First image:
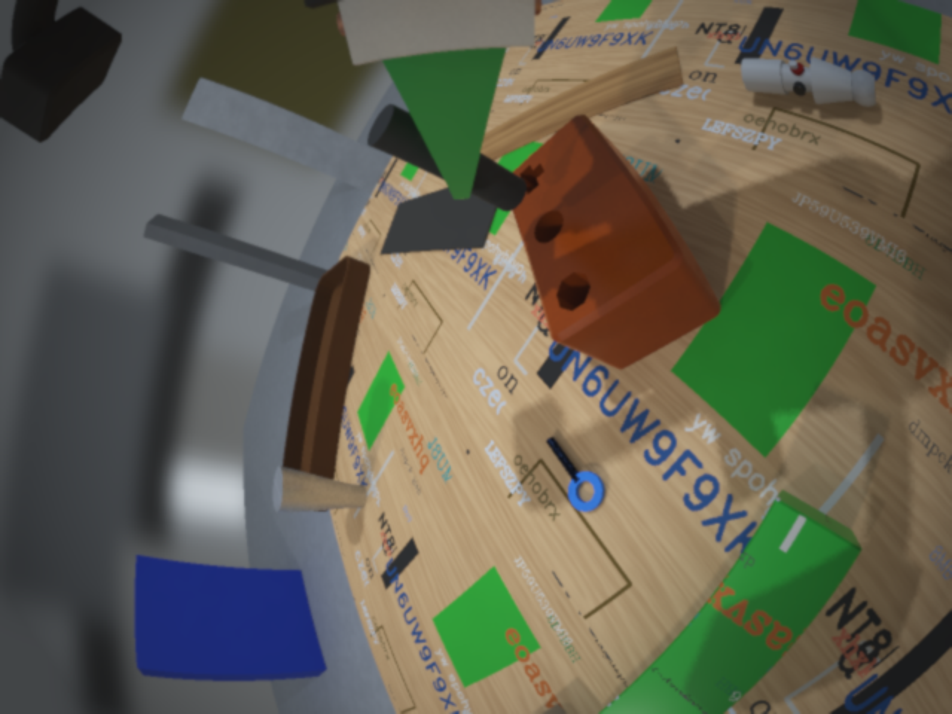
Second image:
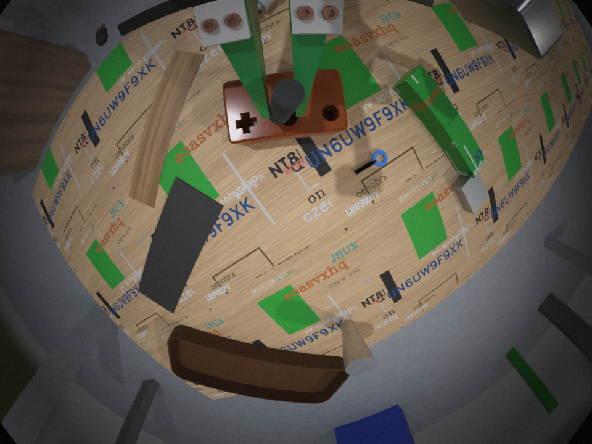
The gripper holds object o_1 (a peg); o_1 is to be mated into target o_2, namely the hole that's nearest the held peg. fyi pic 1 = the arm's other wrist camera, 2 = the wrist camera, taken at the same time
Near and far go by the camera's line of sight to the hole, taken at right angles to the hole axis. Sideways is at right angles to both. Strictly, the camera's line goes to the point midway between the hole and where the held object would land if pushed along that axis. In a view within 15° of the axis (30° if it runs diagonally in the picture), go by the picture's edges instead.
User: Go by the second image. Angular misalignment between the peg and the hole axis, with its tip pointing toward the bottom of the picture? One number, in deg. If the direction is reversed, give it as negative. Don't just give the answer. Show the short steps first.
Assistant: Tip at [278, 114]
30 mm back along its center line: [283, 103]
If it were straight, that would be at [276, 104]
The difference has a component of 0.8 px toward the top of the picture
At about 1.99 px/mm, that's 0.8 / 1.99 = 0.4 mm
Its tail end leans asin(0.4 / 30) = 1° that way, so its tip points toward the bottom of the picture
So: +1

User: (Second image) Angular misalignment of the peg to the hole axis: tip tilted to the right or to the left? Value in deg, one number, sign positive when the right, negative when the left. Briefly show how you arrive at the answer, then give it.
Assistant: Tip at [278, 114]
30 mm back along its center line: [283, 103]
If it were straight, that would be at [276, 104]
The difference has a component of 7.2 px to the right
At about 2.13 px/mm, that's 7.2 / 2.13 = 3.4 mm
Its tail end leans asin(3.4 / 30) = 7° that way, so its tip points to the left
So: -7
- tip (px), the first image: [511, 194]
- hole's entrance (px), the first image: [548, 226]
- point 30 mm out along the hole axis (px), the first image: [483, 182]
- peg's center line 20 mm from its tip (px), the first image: [466, 168]
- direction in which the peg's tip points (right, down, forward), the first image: [0.73, 0.13, 0.67]
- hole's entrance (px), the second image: [288, 116]
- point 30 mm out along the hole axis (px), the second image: [288, 108]
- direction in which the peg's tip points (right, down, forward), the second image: [-0.14, -0.28, 0.95]
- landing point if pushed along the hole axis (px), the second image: [279, 118]
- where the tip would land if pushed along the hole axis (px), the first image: [543, 215]
